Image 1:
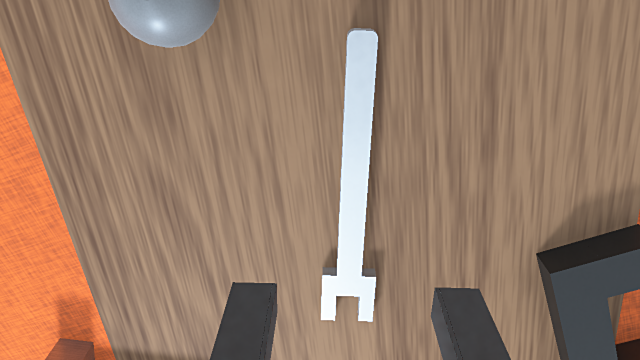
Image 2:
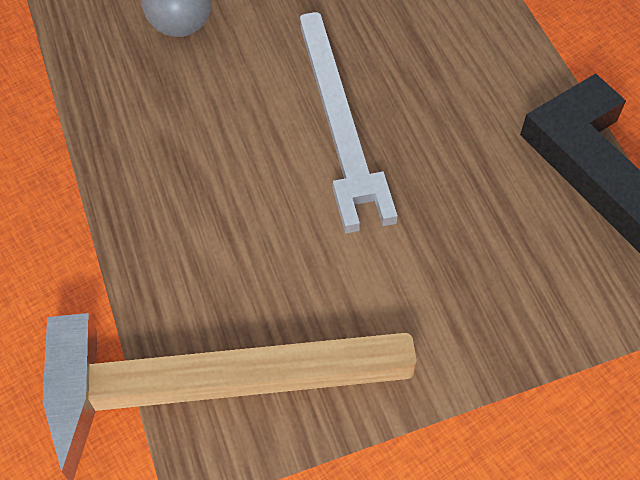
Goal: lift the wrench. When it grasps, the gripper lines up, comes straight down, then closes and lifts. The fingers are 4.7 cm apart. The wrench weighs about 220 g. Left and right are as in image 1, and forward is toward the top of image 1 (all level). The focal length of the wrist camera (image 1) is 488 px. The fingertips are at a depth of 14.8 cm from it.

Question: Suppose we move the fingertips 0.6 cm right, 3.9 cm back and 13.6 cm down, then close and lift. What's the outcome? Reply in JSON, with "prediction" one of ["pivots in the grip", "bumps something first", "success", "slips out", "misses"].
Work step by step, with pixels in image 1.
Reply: Open fingertips: (312, 204) and (392, 206)
Their height above the table: 0.5 cm
Way in: clear.
The fingers overlap it by 0.4 cm from their tips.
Width at the pads: 1.4 cm
Once gripped, the pads press on it head-on.
Weight: about 220 g
Center of mass: (352, 204), 0.1 cm horizontally from the middle of where it's gripped
The pads can hold that.
Answer: {"prediction": "success"}

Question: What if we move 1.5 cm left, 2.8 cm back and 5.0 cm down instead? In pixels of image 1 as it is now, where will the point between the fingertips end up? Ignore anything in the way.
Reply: (311, 277)

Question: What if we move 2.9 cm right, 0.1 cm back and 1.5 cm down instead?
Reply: (440, 275)
